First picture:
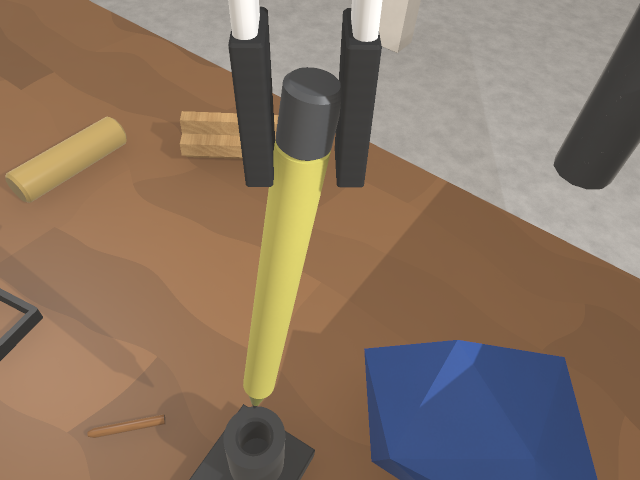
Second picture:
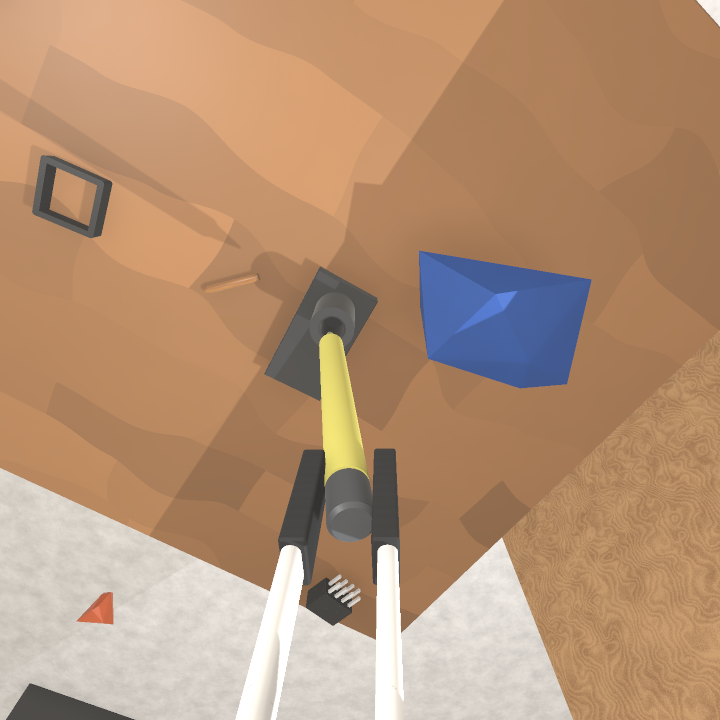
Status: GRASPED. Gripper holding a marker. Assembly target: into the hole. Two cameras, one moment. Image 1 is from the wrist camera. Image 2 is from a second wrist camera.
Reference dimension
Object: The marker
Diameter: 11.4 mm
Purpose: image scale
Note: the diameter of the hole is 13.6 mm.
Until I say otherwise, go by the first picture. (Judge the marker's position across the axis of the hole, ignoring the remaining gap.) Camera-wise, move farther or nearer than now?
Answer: Nearer

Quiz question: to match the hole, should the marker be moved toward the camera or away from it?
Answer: Toward it

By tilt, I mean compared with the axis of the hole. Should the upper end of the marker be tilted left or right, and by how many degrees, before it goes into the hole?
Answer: Left, 6 degrees

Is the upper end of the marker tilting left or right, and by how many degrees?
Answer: Right, 6 degrees

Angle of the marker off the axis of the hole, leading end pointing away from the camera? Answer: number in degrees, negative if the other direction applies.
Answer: -1
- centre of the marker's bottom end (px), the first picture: (254, 407)
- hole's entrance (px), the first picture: (254, 436)
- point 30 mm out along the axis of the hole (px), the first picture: (252, 409)
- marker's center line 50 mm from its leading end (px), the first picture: (266, 344)
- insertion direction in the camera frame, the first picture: [-0.07, 0.64, 0.77]
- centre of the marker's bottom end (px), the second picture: (329, 331)
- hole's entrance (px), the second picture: (331, 329)
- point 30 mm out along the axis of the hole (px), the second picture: (328, 347)
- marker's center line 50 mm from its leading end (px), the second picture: (333, 366)
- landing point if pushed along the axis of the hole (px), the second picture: (331, 320)
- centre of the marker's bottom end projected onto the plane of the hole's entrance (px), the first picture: (256, 424)
